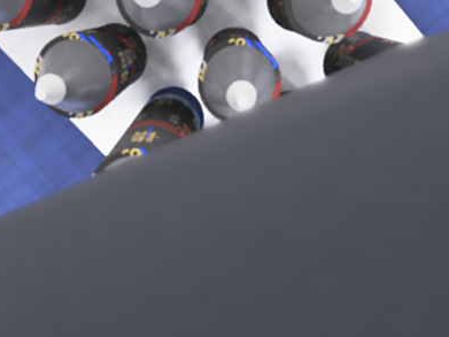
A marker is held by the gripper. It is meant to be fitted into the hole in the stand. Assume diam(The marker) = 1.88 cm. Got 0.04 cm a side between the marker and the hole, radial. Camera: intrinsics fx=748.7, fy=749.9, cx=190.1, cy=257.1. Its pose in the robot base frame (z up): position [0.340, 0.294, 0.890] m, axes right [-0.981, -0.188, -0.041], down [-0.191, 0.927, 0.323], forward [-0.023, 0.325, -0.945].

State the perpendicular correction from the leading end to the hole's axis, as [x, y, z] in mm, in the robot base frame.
[-0.7, -0.7, 0.0]
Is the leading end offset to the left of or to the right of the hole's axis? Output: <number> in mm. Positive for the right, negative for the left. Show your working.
Leading end at [168, 124], hole at [173, 117]
Gap along the axis ≈ 10.6 mm
Pushed straight in, it lands at [171, 119]
Its miss has a component of 2.6 px to the left
Scale that way ≈ 3.16 px/mm
Offset = 2.6 / 3.16 = 0.8 mm
Answer: -0.8
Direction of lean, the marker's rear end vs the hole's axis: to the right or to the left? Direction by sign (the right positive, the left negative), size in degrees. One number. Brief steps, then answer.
Leading end at [168, 124]
30 mm back along its center line: [161, 142]
If it were straight, that would be at [161, 142]
The difference has a component of 0.0 px to the right
At about 3.77 px/mm, that's 0.0 / 3.77 = 0.0 mm
Its rear end leans asin(0.0 / 30) = 0° that way
Answer: 0
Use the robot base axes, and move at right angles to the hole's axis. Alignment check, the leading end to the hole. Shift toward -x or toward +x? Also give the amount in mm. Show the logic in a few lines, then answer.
Move to the right ≈ 0.8 mm, along [-0.98, -0.19, 0.00]
Move toward the bottom of the picture ≈ -0.6 mm, along [-0.19, 0.98, 0.00]
x: 0.8 × -0.98 + -0.6 × -0.19 = -0.7 mm
Answer: -x, 0.7 mm
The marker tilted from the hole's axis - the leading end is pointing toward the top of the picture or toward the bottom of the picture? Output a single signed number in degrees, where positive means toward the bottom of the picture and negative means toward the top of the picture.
0
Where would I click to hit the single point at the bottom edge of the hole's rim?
[174, 148]
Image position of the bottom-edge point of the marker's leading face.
[169, 152]
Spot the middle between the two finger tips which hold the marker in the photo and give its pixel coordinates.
[118, 227]
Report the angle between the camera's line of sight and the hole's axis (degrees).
9°
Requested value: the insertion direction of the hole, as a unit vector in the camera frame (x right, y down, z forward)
[0.04, -0.32, 0.95]
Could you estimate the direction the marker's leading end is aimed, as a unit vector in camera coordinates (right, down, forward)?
[0.04, -0.32, 0.95]
